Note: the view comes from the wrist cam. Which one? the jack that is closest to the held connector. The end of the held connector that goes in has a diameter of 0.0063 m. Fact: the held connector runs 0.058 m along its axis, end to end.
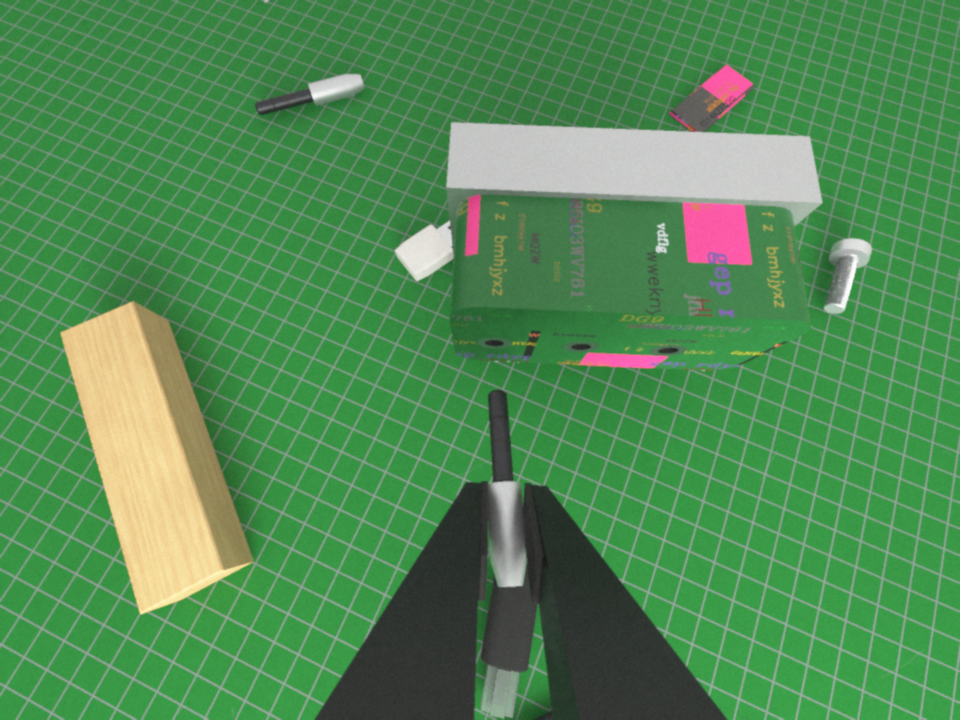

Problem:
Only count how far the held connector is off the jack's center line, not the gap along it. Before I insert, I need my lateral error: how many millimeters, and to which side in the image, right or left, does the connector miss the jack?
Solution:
1.5 mm, right

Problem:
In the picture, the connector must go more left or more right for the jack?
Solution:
More left

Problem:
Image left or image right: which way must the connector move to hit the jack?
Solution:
Image left

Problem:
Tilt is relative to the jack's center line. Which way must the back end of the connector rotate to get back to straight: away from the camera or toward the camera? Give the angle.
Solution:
Away from the camera, 8°

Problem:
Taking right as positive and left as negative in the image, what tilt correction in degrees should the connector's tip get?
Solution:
6°
